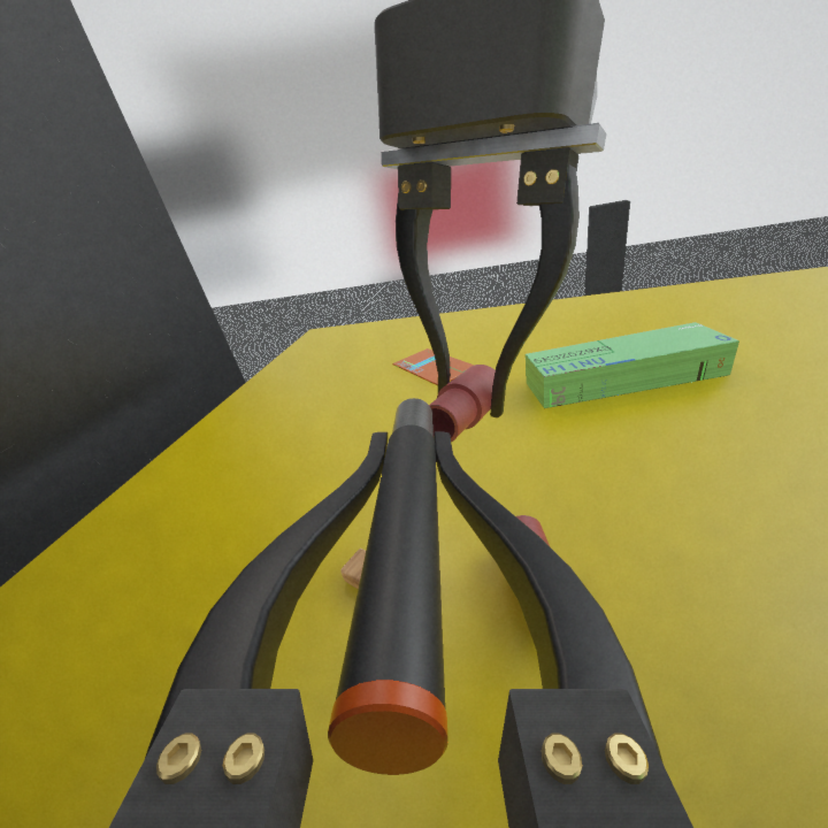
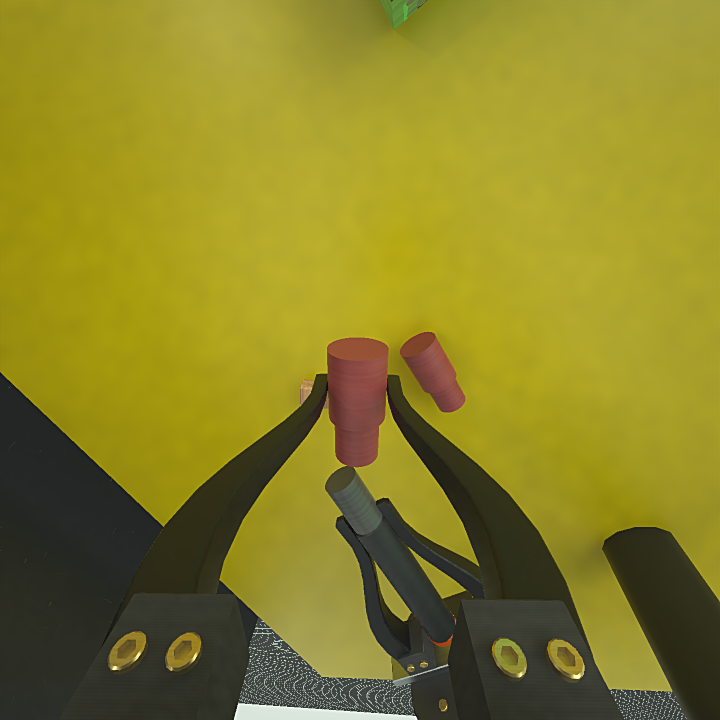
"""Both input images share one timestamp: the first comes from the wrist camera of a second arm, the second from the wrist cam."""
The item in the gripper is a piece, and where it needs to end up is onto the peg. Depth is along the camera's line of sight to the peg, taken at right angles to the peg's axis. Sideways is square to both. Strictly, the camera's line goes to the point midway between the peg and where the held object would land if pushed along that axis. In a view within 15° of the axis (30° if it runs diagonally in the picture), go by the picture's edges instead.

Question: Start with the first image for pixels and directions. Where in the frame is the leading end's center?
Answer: (438, 425)
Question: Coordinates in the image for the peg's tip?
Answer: (414, 415)
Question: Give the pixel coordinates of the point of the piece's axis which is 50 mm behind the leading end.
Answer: (479, 387)
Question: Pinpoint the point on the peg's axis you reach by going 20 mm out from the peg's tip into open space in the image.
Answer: (415, 398)
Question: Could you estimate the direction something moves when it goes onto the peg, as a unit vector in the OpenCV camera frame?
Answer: [-0.03, 0.40, -0.92]
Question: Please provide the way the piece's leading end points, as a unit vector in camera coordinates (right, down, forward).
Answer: [-0.51, 0.39, -0.76]
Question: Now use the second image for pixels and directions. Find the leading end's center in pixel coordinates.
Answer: (356, 452)
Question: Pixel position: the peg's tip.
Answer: (340, 479)
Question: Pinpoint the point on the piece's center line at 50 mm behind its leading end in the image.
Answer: (357, 356)
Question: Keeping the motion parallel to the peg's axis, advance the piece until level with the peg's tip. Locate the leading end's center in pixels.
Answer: (361, 460)
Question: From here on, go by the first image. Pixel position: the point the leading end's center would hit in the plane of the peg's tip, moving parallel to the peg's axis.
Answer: (438, 429)
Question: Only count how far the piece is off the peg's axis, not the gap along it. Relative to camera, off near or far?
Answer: Far
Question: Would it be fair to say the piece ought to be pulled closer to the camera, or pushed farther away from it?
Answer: pulled
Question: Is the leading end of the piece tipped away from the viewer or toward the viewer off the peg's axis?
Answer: Away
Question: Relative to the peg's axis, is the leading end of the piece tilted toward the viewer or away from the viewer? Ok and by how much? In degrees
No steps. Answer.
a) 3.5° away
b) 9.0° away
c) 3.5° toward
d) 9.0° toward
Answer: a
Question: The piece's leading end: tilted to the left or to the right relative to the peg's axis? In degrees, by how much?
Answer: Left, 29.1°
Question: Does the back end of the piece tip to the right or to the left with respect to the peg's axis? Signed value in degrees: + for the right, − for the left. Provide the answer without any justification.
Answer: 29.1
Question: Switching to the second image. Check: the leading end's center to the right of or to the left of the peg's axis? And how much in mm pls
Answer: Right, 13 mm
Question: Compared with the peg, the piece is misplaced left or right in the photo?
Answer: Right
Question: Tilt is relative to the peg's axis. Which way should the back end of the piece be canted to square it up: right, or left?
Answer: It should be canted left.
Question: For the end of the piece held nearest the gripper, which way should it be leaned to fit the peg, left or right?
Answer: left
